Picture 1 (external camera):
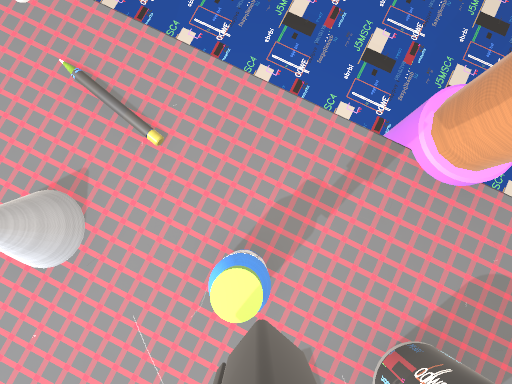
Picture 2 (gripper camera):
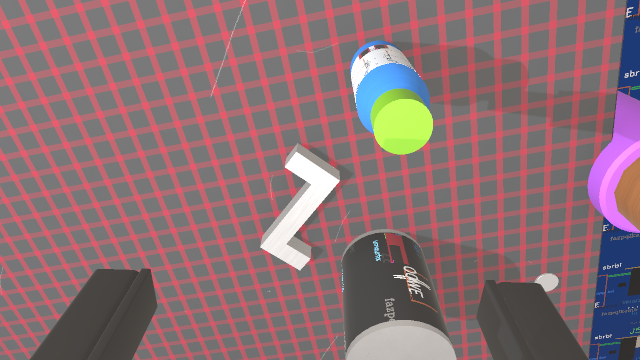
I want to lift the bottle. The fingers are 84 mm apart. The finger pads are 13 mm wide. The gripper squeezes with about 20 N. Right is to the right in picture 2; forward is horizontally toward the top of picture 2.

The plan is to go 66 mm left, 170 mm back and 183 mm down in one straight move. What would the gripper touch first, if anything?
Nothing
